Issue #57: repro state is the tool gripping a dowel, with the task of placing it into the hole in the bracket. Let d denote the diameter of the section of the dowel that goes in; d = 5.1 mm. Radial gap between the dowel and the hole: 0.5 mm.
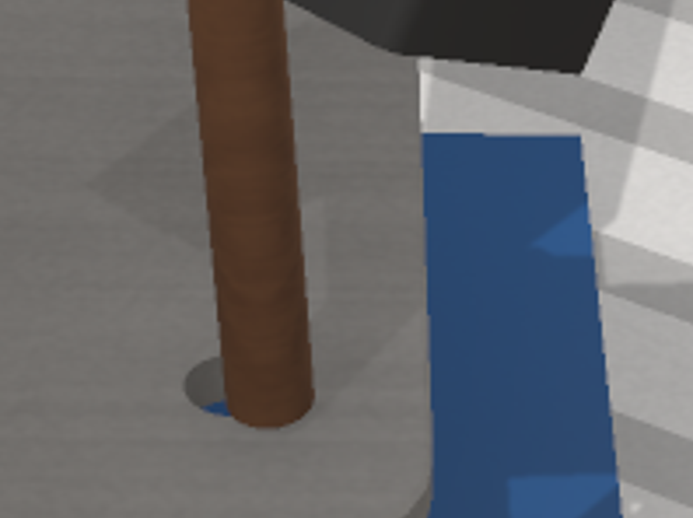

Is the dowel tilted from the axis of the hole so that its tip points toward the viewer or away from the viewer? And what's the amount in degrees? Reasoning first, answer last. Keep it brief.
If it were straight, the dowel would be seen about 53° from end-on
It's seen about 49° from end-on
Its tail end leans 53 - 49 = 4° toward the viewer, so its tip points away from the viewer
Answer: 4 degrees away
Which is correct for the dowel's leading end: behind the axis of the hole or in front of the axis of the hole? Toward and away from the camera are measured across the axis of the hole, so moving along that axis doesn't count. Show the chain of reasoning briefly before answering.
Tip at (270,405), hole at (235,385)
Gap along the axis ≈ 0.4 mm
Pushed straight in, it lands at (270,410)
Its miss has a component of 25.0 px toward the viewer
Scale that way ≈ 10.53 px/mm
Offset = 25.0 / 10.53 = 2.4 mm
Answer: in front
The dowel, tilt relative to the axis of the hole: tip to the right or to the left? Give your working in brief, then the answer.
Tip at (270,405)
20 mm back along its center line: (246,122)
If it were straight, that would be at (275,108)
The difference has a component of 29.2 px to the left
At about 18.53 px/mm, that's 29.2 / 18.53 = 1.6 mm
Its tail end leans asin(1.6 / 20) = 5° that way, so its tip points to the right
Answer: right
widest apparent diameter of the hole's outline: 103 px
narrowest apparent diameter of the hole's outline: 62 px
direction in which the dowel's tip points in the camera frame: [0.02, 0.84, 0.55]
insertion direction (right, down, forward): [-0.06, 0.87, 0.49]
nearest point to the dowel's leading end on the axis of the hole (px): (235,380)
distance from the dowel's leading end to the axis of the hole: 3.1 mm
